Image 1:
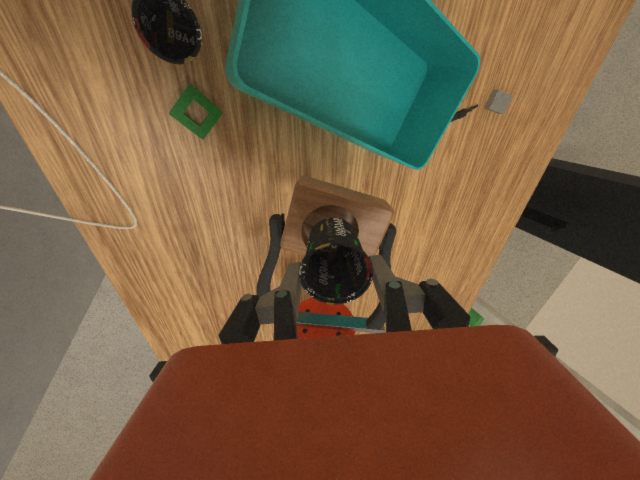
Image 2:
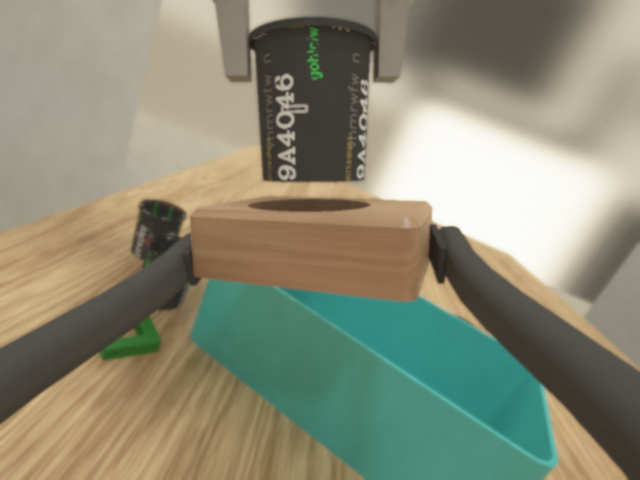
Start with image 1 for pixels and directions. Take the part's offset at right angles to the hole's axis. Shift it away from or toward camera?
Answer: Toward
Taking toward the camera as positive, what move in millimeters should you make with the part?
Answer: 2.1 mm
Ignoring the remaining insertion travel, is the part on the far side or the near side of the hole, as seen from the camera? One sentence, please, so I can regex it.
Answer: It is on the far side.
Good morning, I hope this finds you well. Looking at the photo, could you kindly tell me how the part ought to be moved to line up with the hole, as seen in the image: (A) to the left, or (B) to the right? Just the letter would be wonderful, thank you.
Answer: A
